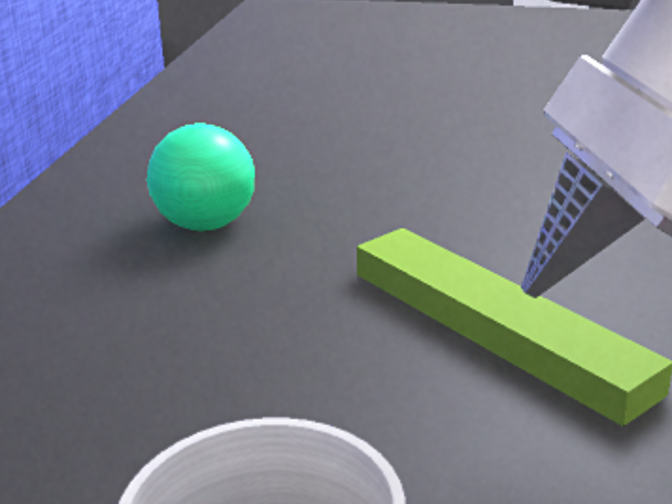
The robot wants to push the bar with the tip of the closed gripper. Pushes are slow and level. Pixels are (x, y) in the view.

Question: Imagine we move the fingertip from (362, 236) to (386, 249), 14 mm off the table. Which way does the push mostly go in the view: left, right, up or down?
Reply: right

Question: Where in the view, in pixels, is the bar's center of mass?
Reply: (497, 313)

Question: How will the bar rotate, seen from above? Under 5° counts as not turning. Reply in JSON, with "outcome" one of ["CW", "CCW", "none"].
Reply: {"outcome": "none"}
